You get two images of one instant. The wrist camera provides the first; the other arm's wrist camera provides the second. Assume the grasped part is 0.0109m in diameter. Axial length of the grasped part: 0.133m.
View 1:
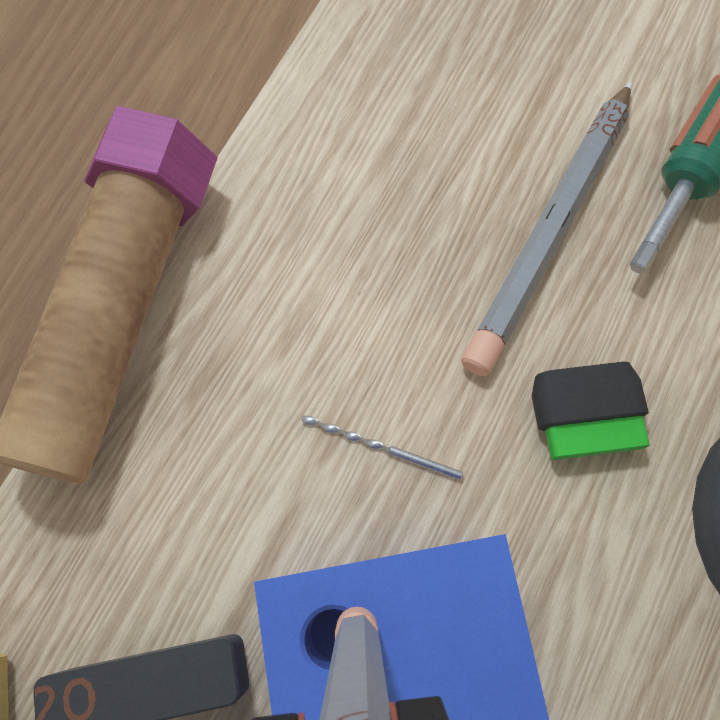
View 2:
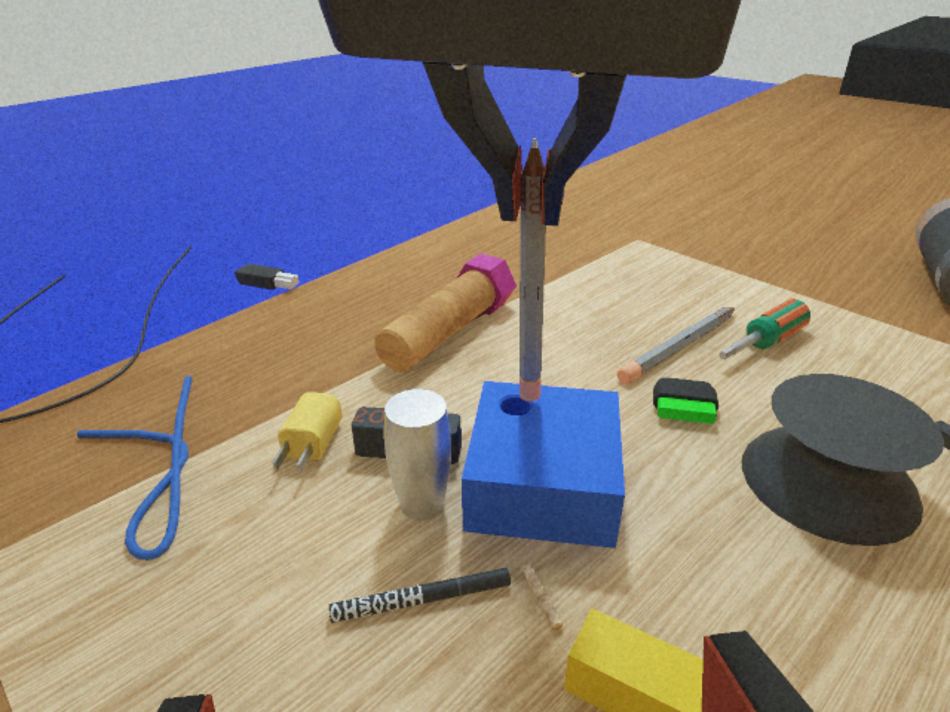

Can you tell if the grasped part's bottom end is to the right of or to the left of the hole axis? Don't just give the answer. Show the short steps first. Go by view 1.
Leading end at (356, 627), hole at (333, 639)
Gap along the axis ≈ 4.8 mm
Pushed straight in, it lands at (356, 626)
Its miss has a component of 23.8 px right
Scale that way ≈ 3.7 px/mm
Offset = 23.8 / 3.7 = 6.4 mm
So: right

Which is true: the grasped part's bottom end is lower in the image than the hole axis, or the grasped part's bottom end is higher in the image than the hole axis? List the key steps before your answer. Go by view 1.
Leading end at (356, 627), hole at (333, 639)
Gap along the axis ≈ 4.8 mm
Pushed straight in, it lands at (356, 626)
Its miss has a component of 13.0 px toward the top of the picture
Scale that way ≈ 3.94 px/mm
Offset = 13.0 / 3.94 = 3.3 mm
So: higher

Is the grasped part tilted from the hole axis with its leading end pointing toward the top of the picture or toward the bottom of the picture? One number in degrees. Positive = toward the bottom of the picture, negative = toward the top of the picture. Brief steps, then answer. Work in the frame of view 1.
Leading end at (356, 627)
50 mm back along its center line: (355, 666)
If it were straight, that would be at (357, 641)
The difference has a component of 24.9 px toward the bottom of the picture
At about 5.4 px/mm, that's 24.9 / 5.4 = 4.6 mm
Its tail end leans asin(4.6 / 50) = 5° that way, so its leading end points toward the top of the picture
So: -5
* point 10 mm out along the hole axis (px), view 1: (331, 642)
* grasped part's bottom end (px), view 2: (529, 395)
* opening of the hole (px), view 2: (515, 404)
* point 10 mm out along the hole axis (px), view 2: (516, 388)
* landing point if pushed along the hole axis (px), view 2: (529, 403)

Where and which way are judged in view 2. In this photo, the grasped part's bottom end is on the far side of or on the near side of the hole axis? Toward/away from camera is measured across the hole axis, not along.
far side

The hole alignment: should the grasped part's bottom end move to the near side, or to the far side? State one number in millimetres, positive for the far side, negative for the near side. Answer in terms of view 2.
-1.7
